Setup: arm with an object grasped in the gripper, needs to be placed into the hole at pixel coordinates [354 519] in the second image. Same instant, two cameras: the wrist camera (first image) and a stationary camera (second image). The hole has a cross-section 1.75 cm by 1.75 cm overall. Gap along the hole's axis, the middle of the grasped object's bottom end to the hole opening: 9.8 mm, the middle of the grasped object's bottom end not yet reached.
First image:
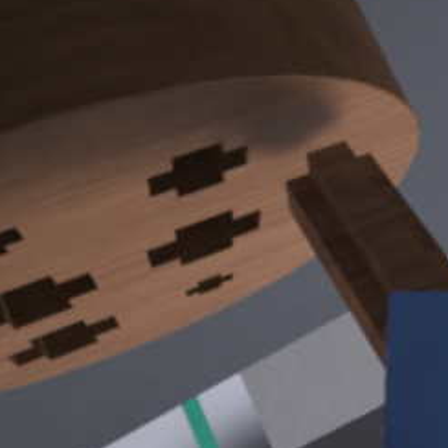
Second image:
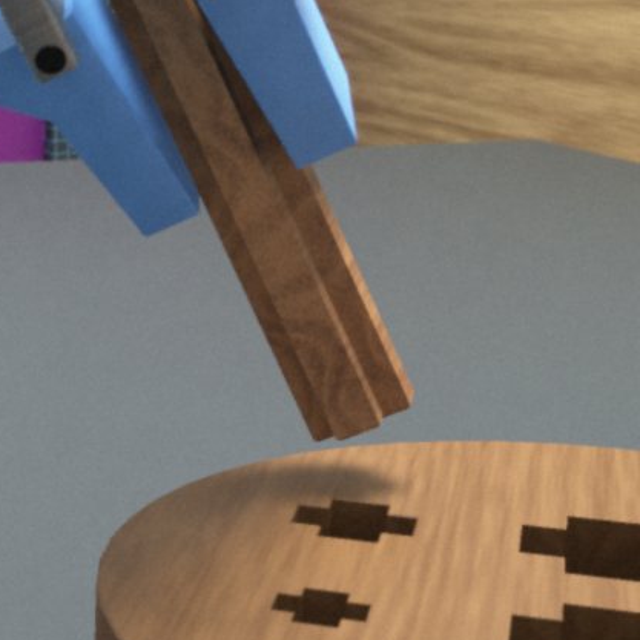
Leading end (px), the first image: [328, 180]
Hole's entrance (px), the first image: [199, 172]
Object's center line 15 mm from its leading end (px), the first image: [365, 234]
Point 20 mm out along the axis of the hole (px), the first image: [246, 275]
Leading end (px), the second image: [365, 419]
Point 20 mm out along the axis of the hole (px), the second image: [363, 390]
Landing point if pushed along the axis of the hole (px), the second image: [361, 478]
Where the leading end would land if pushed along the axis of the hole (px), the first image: [305, 132]
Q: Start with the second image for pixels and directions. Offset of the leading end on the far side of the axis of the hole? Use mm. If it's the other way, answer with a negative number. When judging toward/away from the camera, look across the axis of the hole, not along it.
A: 19.7
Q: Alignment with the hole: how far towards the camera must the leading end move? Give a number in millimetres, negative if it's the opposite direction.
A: 19.7
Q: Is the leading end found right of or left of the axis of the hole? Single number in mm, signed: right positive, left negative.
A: 0.6
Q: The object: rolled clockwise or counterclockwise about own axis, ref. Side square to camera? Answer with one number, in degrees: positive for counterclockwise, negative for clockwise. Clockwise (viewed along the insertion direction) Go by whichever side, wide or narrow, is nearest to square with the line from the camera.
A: -13
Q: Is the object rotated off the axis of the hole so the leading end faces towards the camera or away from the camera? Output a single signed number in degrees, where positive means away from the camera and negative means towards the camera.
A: -1
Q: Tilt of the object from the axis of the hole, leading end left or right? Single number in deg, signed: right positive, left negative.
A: 27
